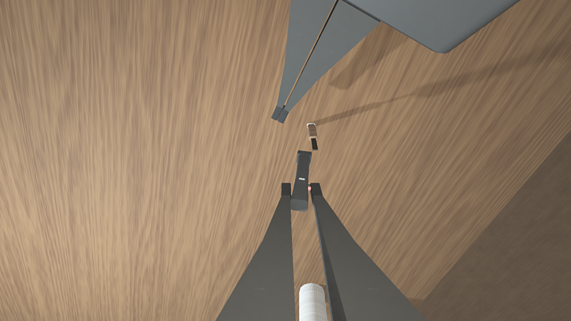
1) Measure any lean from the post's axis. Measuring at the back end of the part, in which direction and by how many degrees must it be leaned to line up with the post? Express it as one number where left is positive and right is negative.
-4°
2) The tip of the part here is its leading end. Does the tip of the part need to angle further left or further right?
Further left
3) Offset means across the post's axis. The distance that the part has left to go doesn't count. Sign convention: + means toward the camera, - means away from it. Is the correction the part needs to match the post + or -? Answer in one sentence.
The correction is +.
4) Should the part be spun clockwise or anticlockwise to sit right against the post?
anticlockwise
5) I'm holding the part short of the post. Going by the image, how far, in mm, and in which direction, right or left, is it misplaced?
11.1 mm, left
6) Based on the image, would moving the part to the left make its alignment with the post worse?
Yes
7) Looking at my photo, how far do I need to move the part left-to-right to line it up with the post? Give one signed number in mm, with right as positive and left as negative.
+11.1 mm
